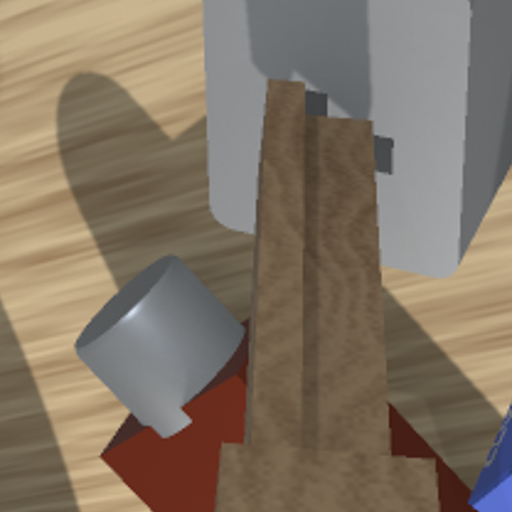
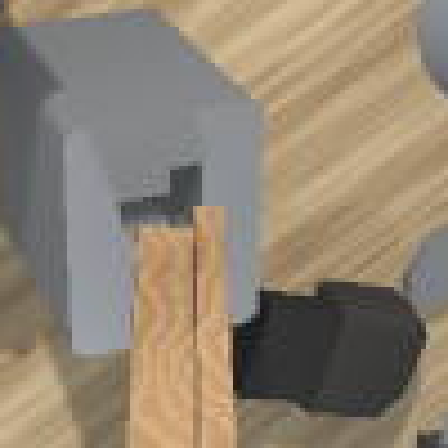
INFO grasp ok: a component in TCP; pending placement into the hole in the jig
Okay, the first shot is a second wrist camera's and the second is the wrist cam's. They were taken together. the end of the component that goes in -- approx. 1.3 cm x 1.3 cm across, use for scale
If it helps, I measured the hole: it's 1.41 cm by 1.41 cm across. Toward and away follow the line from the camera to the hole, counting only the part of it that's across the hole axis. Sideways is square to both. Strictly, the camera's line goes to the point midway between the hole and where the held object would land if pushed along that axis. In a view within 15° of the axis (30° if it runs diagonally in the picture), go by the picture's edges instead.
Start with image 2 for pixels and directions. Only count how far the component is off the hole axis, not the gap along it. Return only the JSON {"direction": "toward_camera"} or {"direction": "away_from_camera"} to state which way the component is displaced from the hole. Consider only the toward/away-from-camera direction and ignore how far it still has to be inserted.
{"direction": "away_from_camera"}

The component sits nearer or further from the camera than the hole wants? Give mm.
Further, 4.3 mm.

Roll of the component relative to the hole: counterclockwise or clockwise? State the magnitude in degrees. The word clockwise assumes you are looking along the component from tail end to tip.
5° clockwise

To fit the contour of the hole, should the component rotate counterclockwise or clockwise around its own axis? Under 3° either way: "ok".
counterclockwise

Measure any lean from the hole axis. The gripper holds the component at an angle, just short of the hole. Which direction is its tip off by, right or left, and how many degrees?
Right, 19 degrees
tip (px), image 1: [316, 127]
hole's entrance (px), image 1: [338, 145]
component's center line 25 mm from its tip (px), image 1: [317, 247]
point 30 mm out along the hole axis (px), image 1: [240, 288]
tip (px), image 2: [177, 236]
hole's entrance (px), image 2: [161, 209]
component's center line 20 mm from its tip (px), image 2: [177, 308]
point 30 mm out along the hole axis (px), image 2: [236, 303]
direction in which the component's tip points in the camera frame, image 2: [0.00, -0.46, 0.89]
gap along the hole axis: 2.8 mm
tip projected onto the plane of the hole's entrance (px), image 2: [171, 228]
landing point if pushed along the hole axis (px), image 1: [325, 115]
